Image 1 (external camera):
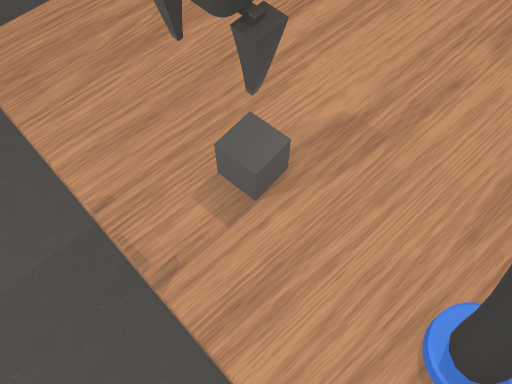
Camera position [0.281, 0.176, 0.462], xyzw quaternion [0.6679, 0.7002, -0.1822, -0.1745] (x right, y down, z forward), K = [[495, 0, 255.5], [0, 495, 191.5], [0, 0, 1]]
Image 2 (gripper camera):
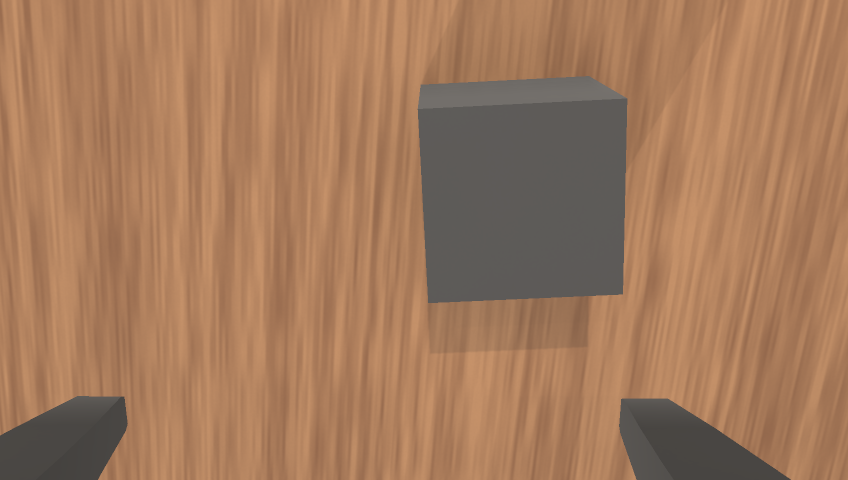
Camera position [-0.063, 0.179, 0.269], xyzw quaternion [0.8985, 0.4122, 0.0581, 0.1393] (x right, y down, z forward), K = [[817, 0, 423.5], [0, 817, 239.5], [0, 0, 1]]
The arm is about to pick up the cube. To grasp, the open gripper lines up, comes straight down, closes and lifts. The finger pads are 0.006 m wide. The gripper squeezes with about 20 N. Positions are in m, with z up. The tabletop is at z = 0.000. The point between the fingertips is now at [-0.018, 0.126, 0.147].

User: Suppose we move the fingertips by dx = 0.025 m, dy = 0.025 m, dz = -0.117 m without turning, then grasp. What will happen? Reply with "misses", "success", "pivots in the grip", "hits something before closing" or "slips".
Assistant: success

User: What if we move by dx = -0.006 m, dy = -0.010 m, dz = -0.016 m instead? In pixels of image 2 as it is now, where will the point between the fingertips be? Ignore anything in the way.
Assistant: [318, 378]
